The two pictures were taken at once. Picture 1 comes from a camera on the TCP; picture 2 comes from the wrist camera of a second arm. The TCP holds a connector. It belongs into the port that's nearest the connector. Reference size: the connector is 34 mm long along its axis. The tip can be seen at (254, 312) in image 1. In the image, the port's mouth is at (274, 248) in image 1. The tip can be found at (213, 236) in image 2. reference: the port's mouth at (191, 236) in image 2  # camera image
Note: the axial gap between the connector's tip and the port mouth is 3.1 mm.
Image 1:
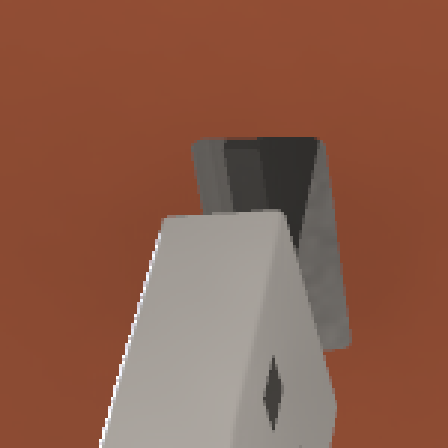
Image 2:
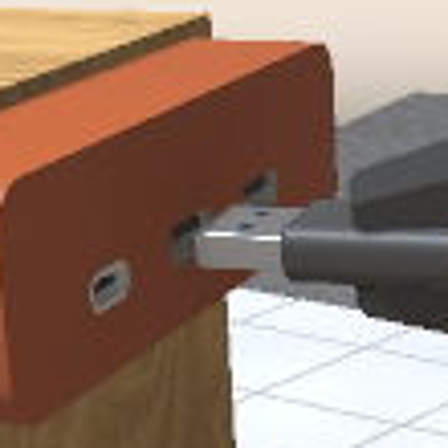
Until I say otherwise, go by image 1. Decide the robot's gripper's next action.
Roll the connector 4.2° clockwise, as seen from its rear end. Then slide it straight in.
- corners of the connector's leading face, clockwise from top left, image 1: (162, 211), (284, 204), (339, 406), (226, 413)
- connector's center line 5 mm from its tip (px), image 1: (228, 426)
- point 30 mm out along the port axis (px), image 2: (415, 249)
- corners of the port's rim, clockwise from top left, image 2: (170, 229), (209, 206), (211, 244), (173, 268)
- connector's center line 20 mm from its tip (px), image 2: (361, 242)
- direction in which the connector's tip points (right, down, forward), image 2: [-0.95, -0.08, 0.30]
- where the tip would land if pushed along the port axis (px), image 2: (191, 234)
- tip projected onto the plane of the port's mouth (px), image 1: (268, 249)

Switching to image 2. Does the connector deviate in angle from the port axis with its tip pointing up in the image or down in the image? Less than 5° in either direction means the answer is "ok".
ok
